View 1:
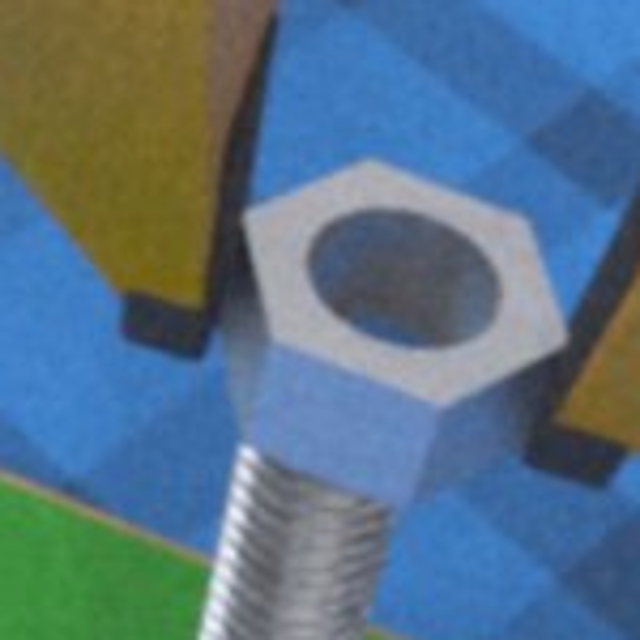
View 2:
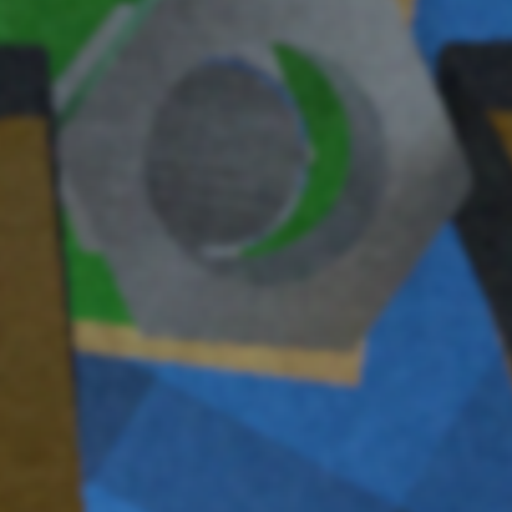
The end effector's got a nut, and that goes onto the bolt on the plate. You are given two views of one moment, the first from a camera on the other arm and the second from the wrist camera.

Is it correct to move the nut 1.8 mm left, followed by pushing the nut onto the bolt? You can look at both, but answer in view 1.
No. Swing the nut's rear end 2° left and 3° farther from the camera, pivoting on its leading end. Then make that move, and slide it straight on.
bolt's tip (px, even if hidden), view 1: (340, 393)
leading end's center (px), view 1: (369, 386)
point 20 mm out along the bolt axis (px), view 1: (398, 155)
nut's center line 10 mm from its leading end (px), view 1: (403, 279)
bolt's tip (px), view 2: (209, 155)
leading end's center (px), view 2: (241, 146)
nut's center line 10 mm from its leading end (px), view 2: (267, 163)
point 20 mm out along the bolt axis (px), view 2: (241, 172)
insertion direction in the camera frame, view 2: [-0.11, 0.02, 0.99]
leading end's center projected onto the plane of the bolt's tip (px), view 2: (239, 146)
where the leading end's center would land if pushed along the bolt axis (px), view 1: (367, 395)
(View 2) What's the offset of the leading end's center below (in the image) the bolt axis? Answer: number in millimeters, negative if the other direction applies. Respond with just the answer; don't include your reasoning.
-0.5
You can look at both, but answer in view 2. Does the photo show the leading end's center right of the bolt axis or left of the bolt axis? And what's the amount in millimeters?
right, 1.7 mm
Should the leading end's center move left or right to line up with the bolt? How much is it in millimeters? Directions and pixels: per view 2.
left, 1.7 mm
